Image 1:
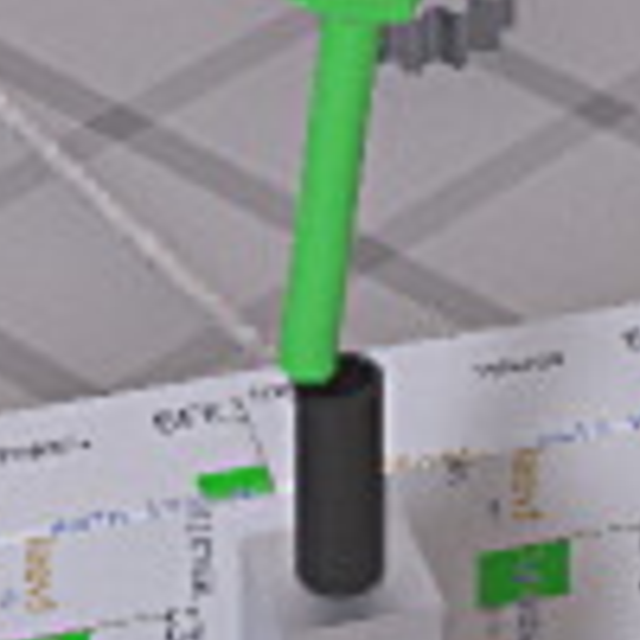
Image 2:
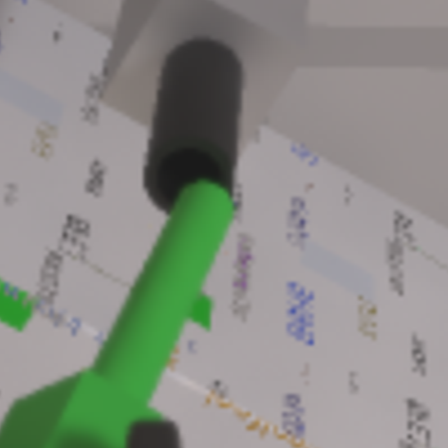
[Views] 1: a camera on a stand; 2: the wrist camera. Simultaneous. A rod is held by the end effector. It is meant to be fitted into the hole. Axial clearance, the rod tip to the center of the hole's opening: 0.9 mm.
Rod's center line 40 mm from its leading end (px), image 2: (101, 422)
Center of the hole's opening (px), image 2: (189, 178)
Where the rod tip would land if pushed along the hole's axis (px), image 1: (306, 373)

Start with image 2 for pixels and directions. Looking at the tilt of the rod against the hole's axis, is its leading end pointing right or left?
Right
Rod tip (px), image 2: (205, 208)
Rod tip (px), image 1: (305, 366)
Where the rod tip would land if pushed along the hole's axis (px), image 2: (206, 204)
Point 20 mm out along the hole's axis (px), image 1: (336, 220)
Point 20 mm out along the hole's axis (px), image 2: (176, 275)
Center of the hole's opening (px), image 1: (338, 377)

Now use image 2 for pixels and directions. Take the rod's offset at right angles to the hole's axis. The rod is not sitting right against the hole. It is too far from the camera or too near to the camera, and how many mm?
Too far from the camera, by 3 mm.

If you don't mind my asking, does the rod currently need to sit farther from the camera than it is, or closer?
closer
